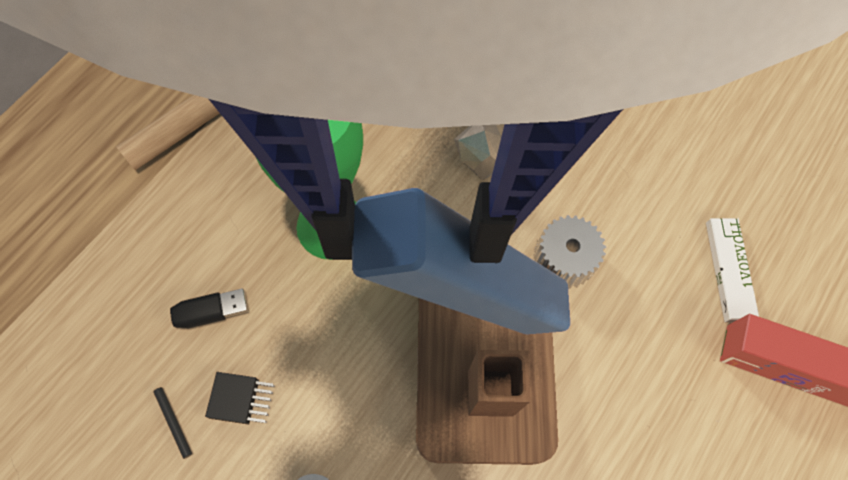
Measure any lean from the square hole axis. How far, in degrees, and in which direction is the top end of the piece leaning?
29° to the left
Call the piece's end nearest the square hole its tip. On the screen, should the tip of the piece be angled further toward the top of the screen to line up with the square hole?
No
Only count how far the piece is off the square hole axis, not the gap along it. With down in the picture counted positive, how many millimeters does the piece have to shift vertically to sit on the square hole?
4.0 mm
